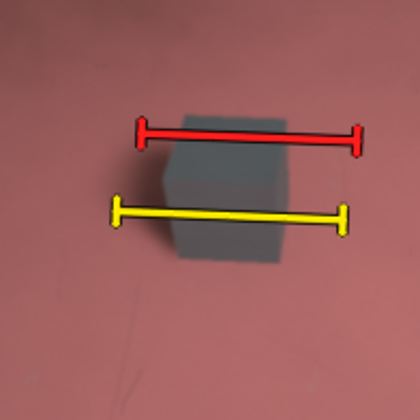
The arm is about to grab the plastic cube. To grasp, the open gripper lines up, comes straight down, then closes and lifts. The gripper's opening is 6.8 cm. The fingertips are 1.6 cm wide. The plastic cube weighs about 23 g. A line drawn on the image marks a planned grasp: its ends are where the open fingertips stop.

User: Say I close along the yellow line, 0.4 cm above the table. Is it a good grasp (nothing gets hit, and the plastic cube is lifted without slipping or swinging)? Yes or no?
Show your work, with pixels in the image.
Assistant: Open fingertips: (116, 211) and (342, 220)
Way in: clear.
The fingers overlap it by 2.6 cm from their tips.
Width at the pads: 2.9 cm
Once gripped, the pads press on it head-on.
Weight: about 23 g
Center of mass: (232, 189), 0.1 cm horizontally from the middle of where it's gripped
The pads can hold that.
Answer: Yes
